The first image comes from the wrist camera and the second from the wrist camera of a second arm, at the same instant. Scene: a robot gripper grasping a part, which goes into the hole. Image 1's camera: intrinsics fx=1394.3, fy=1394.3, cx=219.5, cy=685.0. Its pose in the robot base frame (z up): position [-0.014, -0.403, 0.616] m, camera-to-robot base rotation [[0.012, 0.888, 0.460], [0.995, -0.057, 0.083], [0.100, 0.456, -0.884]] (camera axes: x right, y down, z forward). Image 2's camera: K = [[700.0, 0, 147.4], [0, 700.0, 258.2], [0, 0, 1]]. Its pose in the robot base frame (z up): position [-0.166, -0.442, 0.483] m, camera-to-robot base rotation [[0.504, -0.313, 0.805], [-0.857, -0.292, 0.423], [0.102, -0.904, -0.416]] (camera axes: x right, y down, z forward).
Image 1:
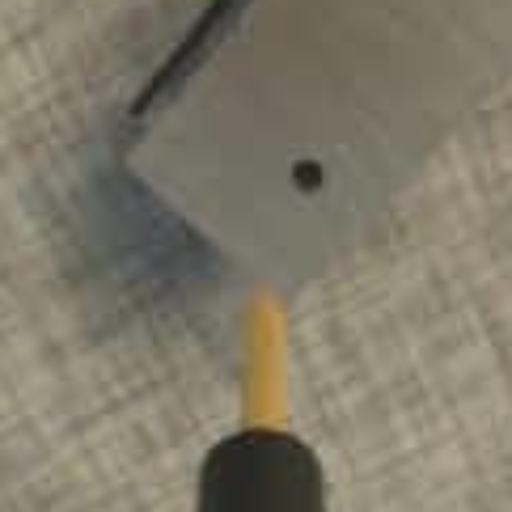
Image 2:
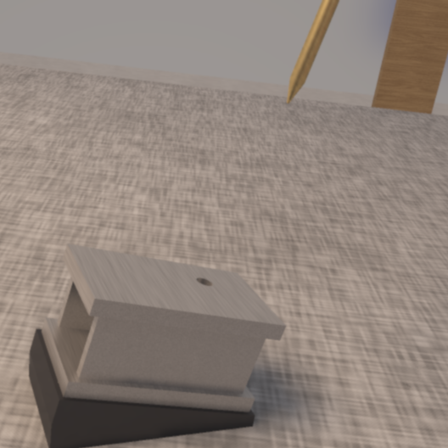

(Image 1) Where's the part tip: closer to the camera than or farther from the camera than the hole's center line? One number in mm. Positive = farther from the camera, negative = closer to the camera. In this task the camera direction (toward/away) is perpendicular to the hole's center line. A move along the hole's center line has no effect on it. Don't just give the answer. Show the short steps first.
Image 1: tip at [265, 289], hole at [307, 177]
Image 2: tip at [287, 103], hole at [204, 281]
Let g be the gap along the axis, d the offset away from image 1's camera, and s the offset to the right in image 1
s ≈ -5.6 mm
In image 1 it looks 12.5 mm out along the axis: 0.28 g + 0.96 d + 0.04 s = 12.5
In image 2 it looks 53.9 mm out along the axis: 0.94 g + 0.33 d + 0.1 s = 53.9
Solving: g = 59.4 mm, d = -4.1 mm
Answer: -4.1

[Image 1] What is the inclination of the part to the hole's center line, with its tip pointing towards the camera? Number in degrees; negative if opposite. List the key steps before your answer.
If it were straight, the part would be seen about 21° from end-on
It's seen about 29° from end-on
Its back end leans 29 - 21 = 8° farther from the camera, so its tip points closer to the camera
Answer: 8

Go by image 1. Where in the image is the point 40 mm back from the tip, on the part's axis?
[260, 486]

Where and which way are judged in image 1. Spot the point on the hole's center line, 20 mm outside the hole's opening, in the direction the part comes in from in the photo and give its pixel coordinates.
[308, 218]

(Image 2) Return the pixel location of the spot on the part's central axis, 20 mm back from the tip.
[317, 31]

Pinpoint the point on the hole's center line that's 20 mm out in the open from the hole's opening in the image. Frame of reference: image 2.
[226, 223]

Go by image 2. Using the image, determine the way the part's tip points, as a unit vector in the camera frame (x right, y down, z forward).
[-0.36, 0.91, 0.22]

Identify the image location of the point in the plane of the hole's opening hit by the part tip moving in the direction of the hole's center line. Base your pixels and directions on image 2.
[215, 292]

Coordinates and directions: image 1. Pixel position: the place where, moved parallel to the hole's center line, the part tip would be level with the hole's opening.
[271, 149]

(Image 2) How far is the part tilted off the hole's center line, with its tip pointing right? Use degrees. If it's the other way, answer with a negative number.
-2

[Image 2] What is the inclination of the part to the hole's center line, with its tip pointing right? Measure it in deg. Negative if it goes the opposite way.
-2
